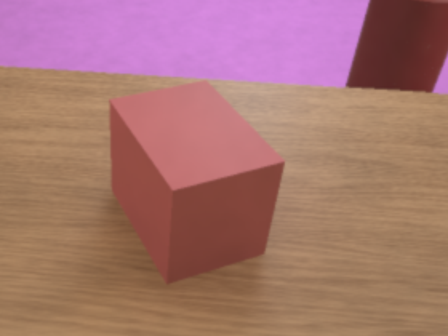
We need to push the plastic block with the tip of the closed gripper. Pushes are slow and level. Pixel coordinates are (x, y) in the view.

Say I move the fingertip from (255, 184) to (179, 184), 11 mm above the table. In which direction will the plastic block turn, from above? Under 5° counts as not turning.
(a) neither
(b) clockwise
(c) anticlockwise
c
